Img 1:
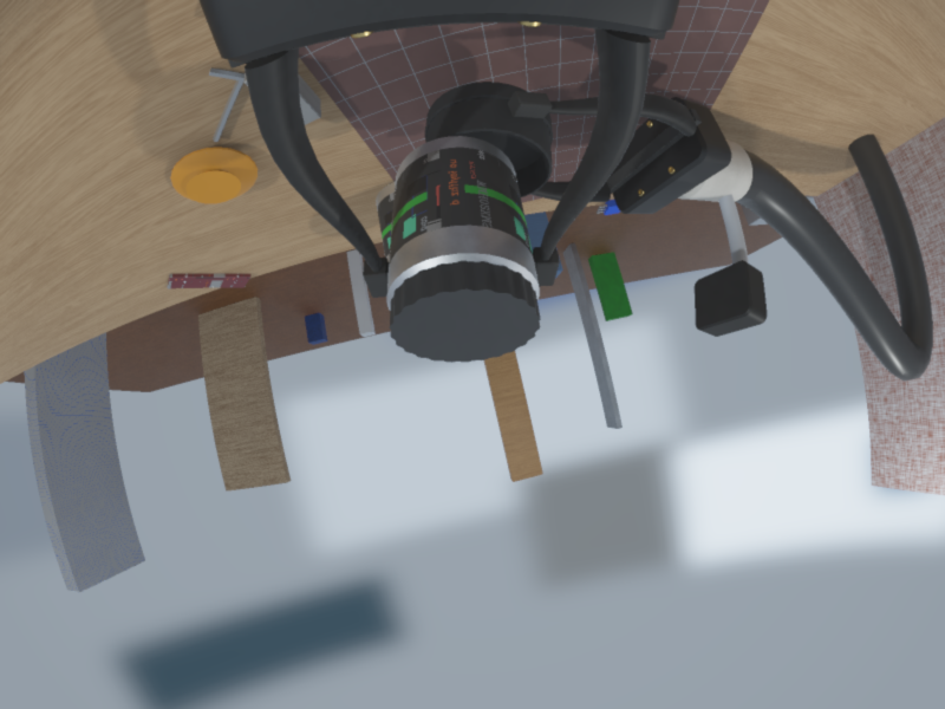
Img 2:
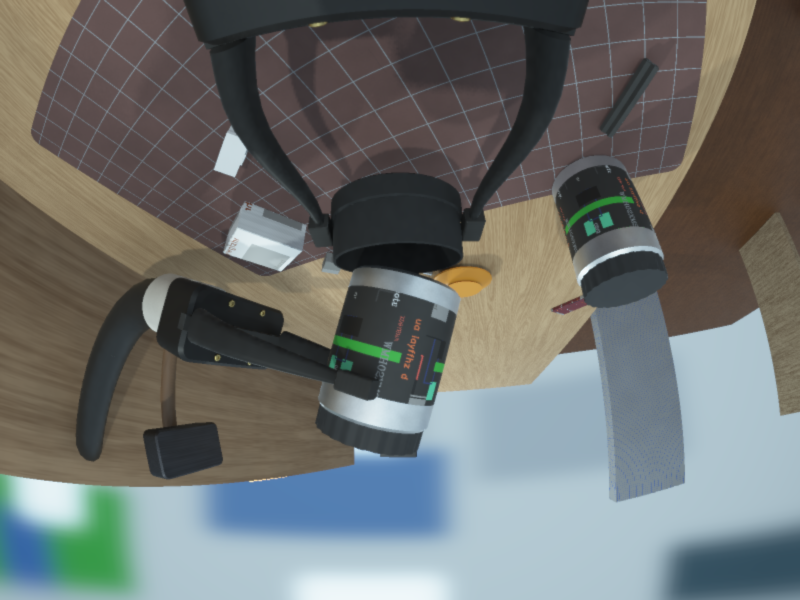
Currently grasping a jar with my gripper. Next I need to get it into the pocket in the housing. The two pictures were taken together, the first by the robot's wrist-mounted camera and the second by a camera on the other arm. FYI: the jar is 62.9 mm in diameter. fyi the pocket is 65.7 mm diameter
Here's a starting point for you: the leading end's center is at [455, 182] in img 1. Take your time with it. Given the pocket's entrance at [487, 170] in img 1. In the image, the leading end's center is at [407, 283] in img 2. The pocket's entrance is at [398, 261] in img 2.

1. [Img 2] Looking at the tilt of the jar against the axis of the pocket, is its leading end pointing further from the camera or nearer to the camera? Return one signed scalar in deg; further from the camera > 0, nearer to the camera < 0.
1

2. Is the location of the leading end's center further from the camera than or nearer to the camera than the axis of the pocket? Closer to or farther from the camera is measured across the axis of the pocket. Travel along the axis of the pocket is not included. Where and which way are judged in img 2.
further

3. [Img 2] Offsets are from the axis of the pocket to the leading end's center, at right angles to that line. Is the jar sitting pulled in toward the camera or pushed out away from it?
Pushed out away from the camera, 16.1 mm.
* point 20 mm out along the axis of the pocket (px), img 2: [399, 299]
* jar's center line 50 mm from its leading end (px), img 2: [384, 369]
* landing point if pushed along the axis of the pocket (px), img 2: [406, 268]
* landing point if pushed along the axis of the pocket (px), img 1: [456, 169]

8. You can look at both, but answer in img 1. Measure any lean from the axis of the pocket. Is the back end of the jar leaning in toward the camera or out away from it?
toward
